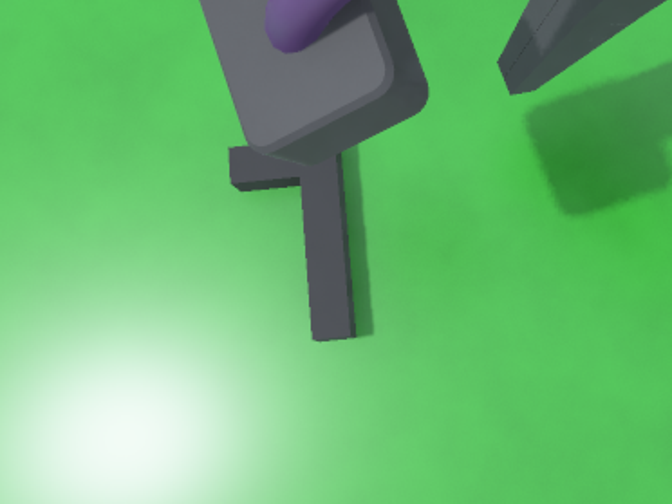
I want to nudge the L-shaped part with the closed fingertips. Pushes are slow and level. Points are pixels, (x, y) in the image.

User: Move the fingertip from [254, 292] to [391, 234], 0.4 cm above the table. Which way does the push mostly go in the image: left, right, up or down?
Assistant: right

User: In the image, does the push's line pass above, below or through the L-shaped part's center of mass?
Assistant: Below it

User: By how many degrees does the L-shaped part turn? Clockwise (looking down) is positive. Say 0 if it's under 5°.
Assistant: -59
